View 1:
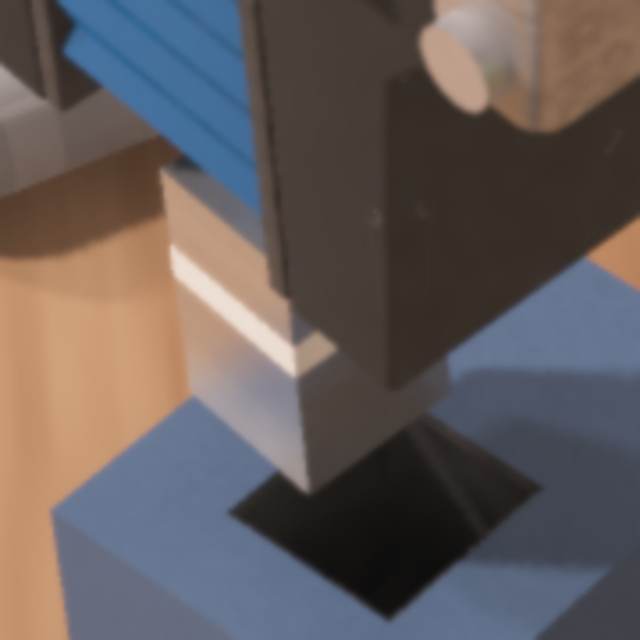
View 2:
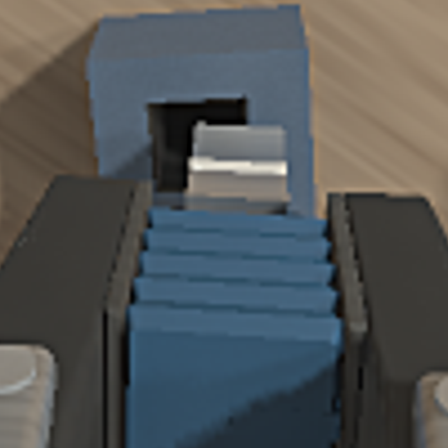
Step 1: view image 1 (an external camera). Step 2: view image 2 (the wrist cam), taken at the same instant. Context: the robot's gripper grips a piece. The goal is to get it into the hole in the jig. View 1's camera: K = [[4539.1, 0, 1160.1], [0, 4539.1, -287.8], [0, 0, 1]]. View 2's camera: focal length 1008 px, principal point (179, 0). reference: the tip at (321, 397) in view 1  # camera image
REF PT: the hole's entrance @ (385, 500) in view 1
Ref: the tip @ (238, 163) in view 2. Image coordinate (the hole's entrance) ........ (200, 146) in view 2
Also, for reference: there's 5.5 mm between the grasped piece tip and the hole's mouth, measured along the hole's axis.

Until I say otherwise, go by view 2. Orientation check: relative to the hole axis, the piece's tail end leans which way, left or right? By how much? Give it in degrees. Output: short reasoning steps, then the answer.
Tip at (238, 163)
30 mm back along its center line: (233, 295)
If it were straight, that would be at (241, 304)
The difference has a component of 8.1 px left
At about 10.24 px/mm, that's 8.1 / 10.24 = 0.8 mm
Its tail end leans asin(0.8 / 30) = 2° that way, so its tip points right
Final answer: Left, 2°
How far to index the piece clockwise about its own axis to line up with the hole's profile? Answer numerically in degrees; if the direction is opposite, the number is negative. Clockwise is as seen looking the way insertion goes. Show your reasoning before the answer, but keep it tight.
Across its tip, its midline runs from (197, 161) to (278, 166)
Matched to the hole, that would run from (197, 165) to (278, 162)
So it's rolled about 6° clockwise
Final answer: -6
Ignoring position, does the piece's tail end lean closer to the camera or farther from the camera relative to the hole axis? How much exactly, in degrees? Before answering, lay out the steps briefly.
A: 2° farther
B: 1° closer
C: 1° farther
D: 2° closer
Tip at (238, 163)
30 mm back along its center line: (233, 295)
If it were straight, that would be at (241, 304)
The difference has a component of 9.4 px closer to the camera
At about 8.81 px/mm, that's 9.4 / 8.81 = 1.1 mm
Its tail end leans asin(1.1 / 30) = 2° that way, so its tip points farther from the camera
Final answer: D
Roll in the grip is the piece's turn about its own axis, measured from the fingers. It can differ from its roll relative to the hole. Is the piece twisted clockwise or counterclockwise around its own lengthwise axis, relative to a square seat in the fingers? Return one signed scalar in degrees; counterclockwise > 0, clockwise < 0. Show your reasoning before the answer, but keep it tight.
Across its tip, its midline runs from (197, 161) to (278, 166)
Square in the fingers, that would run from (197, 161) to (278, 166)
So it's rolled about 0°
Final answer: 0
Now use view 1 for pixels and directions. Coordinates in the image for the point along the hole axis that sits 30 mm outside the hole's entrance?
(359, 141)
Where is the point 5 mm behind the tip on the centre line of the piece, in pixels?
(315, 342)
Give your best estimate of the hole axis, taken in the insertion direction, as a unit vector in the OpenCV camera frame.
[-0.06, 0.77, 0.63]
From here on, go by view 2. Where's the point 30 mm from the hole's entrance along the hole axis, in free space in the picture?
(192, 274)
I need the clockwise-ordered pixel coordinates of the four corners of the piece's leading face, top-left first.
(198, 124), (280, 128), (276, 203), (196, 198)
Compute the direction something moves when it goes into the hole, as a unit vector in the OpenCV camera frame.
[0.05, -0.31, 0.95]
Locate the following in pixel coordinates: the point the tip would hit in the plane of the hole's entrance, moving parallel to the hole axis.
(237, 144)
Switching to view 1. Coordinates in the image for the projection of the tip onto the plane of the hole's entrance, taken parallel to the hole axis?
(326, 459)
